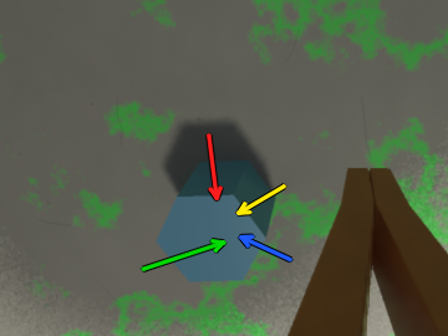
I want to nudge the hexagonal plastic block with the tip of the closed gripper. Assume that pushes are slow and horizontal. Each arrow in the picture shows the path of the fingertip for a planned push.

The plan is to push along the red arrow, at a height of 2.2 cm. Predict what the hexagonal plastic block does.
It slides along with almost no turn.
